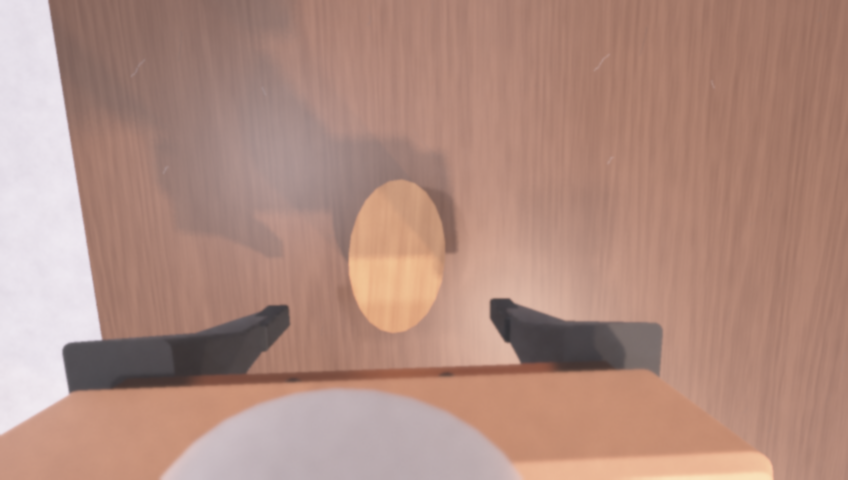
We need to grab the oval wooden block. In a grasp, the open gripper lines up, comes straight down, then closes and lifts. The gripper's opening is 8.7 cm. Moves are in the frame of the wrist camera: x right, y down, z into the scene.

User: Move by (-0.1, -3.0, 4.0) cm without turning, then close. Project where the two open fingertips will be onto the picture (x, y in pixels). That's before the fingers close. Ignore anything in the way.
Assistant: (315, 245) and (473, 241)

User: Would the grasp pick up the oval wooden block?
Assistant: Yes

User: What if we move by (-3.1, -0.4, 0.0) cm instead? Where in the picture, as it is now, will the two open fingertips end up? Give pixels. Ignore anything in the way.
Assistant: (219, 305) and (419, 299)
